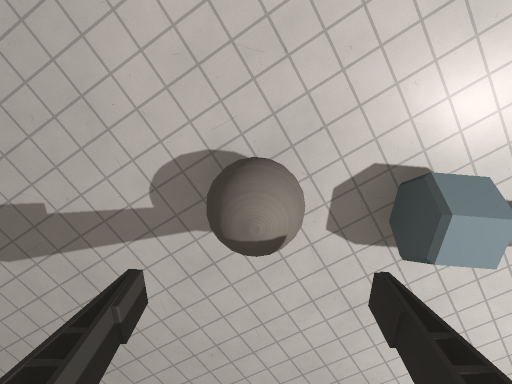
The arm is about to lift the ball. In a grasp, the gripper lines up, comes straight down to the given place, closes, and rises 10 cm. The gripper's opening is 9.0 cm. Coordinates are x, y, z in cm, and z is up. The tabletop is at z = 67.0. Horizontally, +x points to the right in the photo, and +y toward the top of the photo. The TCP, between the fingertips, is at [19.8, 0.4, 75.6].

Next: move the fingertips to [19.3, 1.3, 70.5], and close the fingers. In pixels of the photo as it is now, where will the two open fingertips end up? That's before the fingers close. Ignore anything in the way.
[170, 212] and [329, 213]

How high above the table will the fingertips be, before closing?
3.5 cm

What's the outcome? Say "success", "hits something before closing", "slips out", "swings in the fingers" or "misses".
success

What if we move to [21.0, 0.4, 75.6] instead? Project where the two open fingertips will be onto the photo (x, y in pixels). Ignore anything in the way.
[176, 286] and [401, 289]

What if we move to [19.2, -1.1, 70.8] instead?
[172, 252] and [326, 254]

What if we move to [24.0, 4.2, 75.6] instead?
[252, 197] and [511, 199]

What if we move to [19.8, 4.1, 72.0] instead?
[164, 172] and [353, 173]

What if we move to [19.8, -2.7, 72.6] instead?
[175, 295] and [341, 297]

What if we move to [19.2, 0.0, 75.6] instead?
[133, 293] and [354, 296]

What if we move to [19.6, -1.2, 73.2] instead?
[166, 280] and [345, 283]

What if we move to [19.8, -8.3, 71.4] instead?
[189, 350] and [326, 352]
